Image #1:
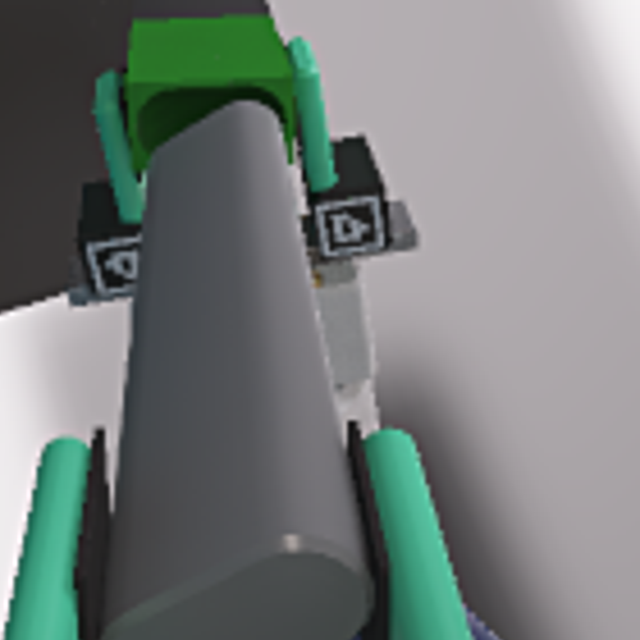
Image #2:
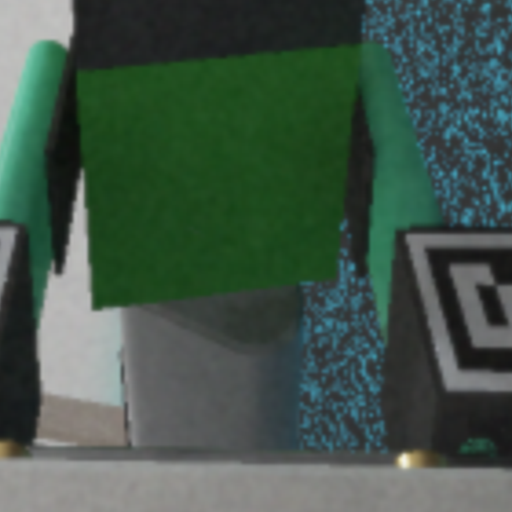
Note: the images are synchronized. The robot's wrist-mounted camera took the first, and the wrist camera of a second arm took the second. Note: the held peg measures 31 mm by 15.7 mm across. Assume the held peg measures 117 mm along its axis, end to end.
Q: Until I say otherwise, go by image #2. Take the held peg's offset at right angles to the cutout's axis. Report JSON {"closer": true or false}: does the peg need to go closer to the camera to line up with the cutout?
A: {"closer": false}
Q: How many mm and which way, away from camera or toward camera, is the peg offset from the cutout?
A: 3.2 mm toward the camera.
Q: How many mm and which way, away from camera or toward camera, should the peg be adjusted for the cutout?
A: 3.2 mm away from the camera.
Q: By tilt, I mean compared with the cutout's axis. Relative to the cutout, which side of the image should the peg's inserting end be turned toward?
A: Right
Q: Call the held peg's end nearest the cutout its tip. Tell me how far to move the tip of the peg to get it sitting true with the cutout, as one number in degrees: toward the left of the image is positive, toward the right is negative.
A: -2°
